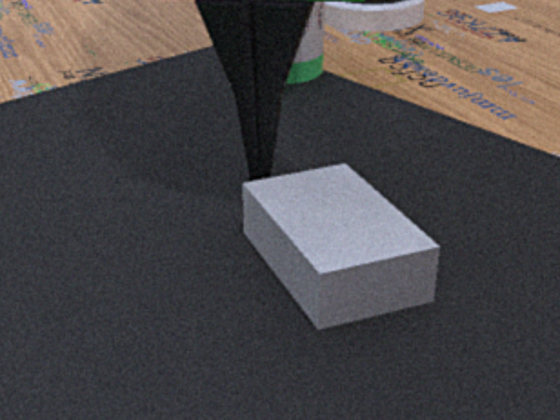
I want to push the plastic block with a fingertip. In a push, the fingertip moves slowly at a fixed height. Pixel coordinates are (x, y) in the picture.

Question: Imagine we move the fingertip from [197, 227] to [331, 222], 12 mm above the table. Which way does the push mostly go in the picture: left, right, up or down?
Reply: right

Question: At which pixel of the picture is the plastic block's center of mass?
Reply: [333, 239]

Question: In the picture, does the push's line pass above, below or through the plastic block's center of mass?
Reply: Above it

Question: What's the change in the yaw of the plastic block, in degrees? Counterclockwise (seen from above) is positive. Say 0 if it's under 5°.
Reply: -37
